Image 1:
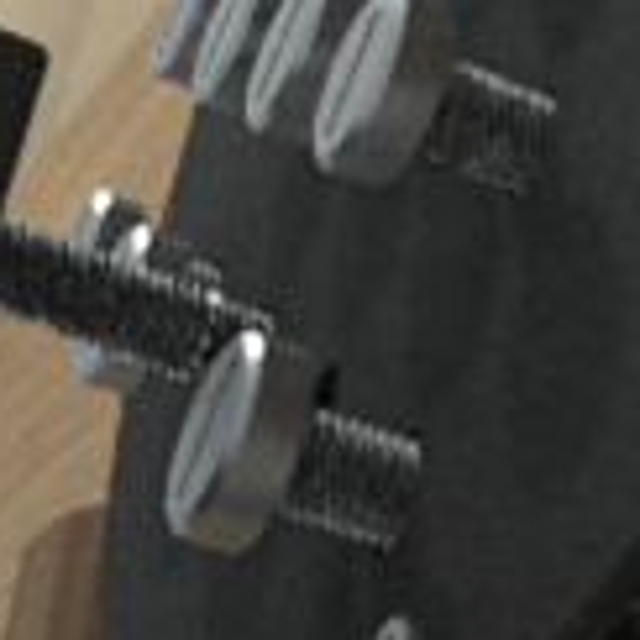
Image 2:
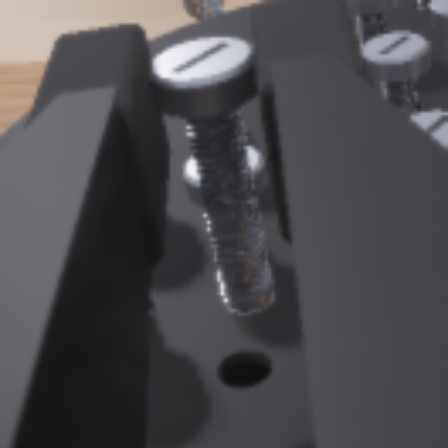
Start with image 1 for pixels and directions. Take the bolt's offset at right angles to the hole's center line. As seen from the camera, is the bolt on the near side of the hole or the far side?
near
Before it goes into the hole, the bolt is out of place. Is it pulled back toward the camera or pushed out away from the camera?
Pulled back
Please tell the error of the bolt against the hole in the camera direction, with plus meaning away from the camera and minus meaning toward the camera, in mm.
-1.0 mm
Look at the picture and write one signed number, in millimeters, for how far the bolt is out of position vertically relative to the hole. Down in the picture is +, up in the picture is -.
-2.1 mm
